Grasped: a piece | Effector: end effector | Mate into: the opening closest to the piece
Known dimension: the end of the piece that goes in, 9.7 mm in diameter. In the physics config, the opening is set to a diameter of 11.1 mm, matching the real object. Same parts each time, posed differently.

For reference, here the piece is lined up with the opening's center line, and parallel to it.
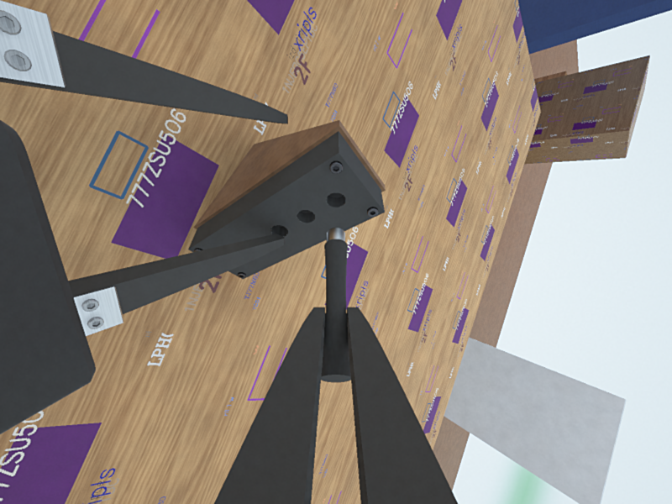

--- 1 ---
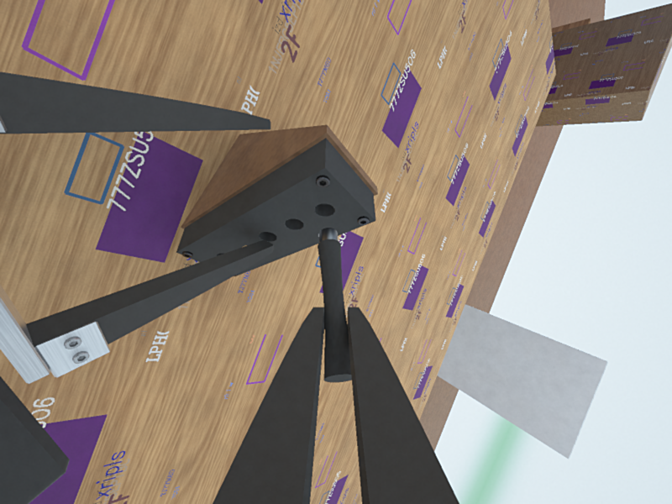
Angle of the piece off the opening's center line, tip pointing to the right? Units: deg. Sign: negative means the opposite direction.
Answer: -4
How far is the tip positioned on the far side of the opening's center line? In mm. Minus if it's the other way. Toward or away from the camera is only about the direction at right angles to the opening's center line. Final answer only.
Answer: -1.0
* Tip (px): [328, 233]

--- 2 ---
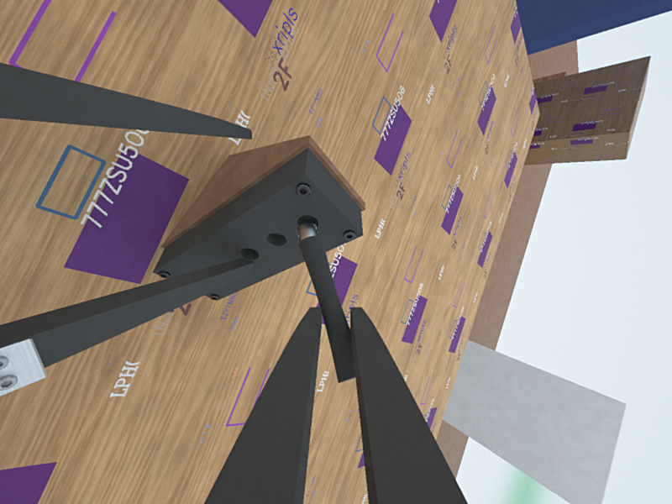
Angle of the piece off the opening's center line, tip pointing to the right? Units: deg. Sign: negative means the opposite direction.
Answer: -19
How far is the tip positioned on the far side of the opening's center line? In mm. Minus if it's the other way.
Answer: -4.1
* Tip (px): [306, 228]

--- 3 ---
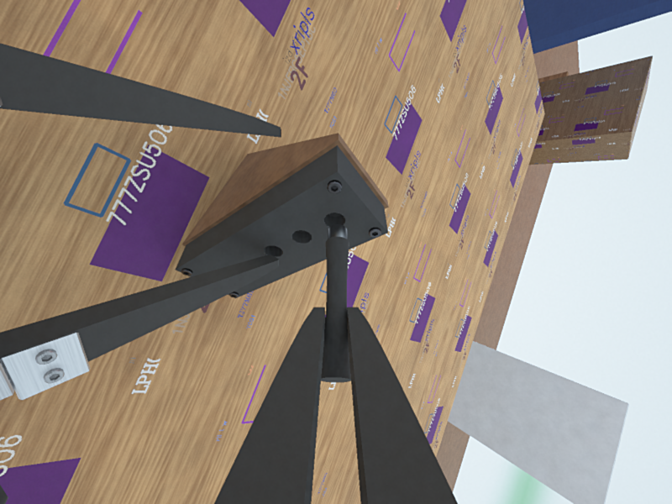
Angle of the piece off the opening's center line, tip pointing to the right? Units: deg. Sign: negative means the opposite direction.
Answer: 1
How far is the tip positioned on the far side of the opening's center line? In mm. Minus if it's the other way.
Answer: 0.0
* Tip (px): [337, 230]

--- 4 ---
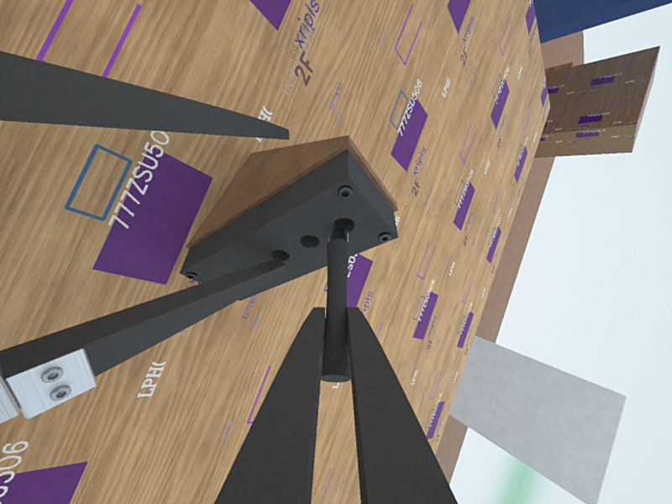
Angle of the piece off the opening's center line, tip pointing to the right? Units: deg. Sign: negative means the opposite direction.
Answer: 1
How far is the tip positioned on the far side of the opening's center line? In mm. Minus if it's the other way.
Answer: 4.0
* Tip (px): [338, 233]
